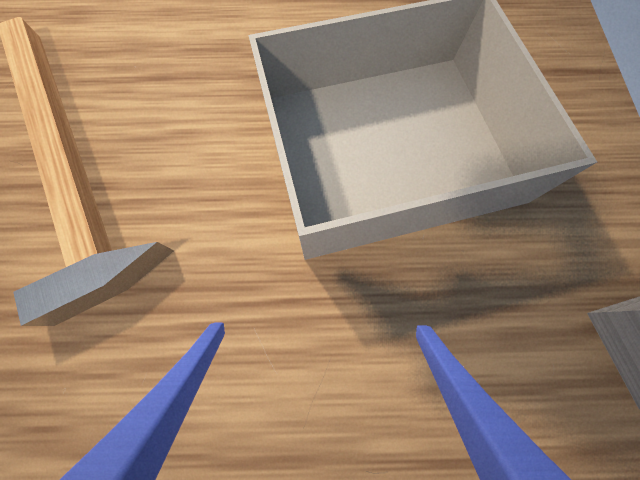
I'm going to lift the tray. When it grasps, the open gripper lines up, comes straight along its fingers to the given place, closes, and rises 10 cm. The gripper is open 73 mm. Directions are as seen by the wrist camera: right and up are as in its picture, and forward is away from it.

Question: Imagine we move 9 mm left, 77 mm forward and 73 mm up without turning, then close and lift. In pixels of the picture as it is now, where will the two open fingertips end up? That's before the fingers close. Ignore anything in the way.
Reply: [249, 179] and [361, 181]

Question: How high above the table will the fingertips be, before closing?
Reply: 35 mm

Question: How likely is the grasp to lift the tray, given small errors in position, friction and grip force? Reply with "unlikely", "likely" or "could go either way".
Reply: likely
